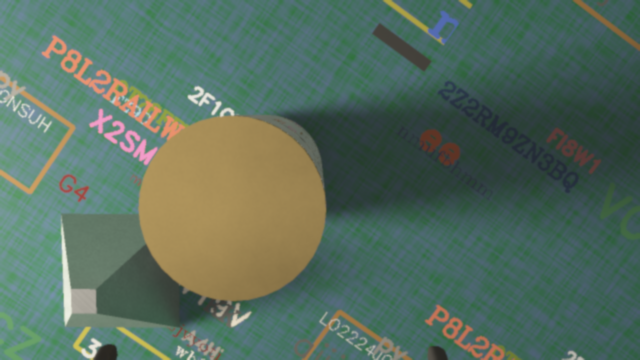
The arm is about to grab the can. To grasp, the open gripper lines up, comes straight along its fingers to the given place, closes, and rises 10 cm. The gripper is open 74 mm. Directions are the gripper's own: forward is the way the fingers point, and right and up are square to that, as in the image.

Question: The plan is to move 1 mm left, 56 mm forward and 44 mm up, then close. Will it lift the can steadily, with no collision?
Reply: No

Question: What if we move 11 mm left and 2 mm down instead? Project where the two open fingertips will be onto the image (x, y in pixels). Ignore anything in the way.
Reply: (71, 356) and (380, 357)

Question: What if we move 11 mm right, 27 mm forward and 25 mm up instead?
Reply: (174, 203) and (460, 205)
